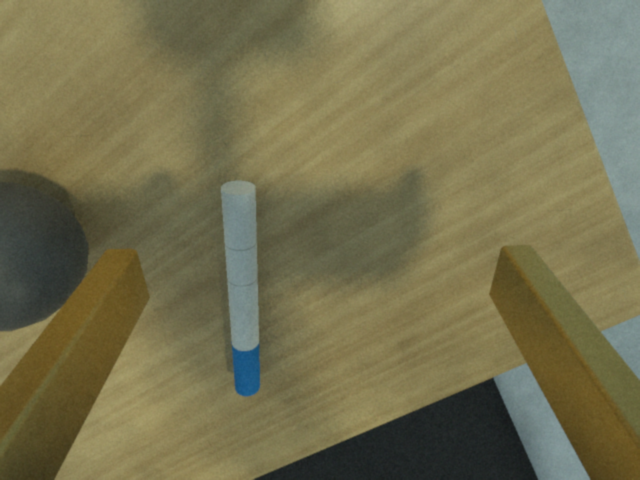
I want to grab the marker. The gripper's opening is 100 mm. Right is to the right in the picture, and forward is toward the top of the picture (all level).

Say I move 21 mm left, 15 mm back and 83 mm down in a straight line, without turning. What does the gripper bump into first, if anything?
Nothing
